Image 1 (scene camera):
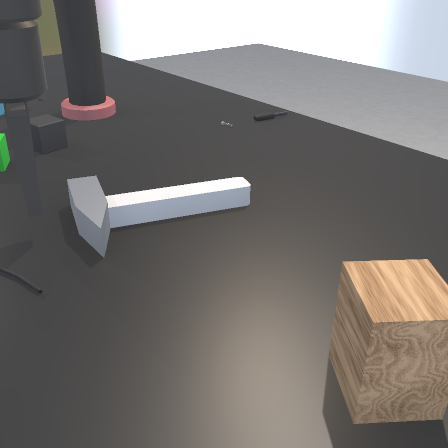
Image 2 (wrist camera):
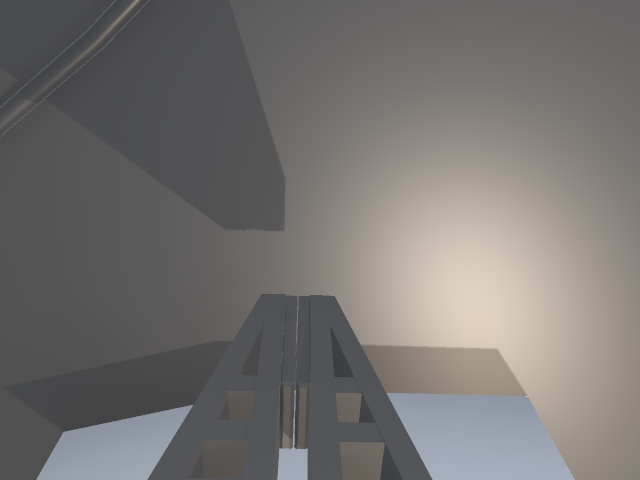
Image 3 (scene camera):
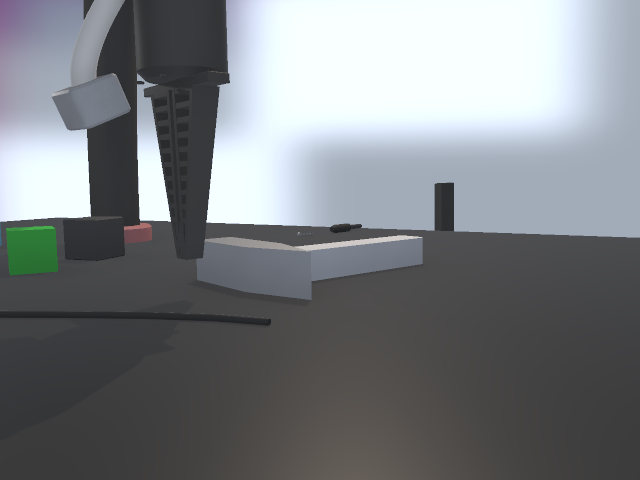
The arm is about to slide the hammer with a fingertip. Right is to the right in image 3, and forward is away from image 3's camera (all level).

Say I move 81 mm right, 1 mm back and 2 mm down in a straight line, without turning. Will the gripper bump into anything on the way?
Yes
